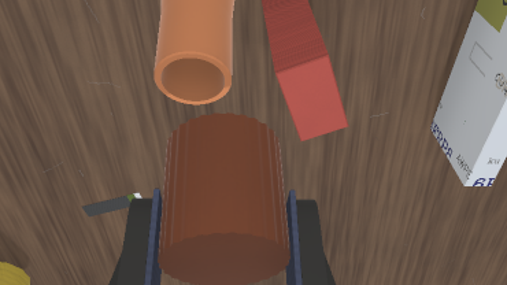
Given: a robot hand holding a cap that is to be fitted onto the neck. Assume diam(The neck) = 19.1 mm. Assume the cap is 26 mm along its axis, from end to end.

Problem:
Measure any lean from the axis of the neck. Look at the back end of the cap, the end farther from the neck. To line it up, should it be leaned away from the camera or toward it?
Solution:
Away

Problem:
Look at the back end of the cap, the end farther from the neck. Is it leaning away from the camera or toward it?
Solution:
Toward it

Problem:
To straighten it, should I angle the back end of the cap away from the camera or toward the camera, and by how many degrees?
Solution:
Away from the camera, 3 degrees

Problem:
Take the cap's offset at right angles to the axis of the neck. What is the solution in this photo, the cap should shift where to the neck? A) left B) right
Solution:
A

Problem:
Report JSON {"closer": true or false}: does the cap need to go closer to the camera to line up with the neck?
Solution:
{"closer": false}

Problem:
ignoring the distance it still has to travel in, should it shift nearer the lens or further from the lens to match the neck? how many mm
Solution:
further from the lens, 4.9 mm

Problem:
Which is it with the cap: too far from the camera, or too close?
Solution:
Too close to the camera, 4.9 mm.
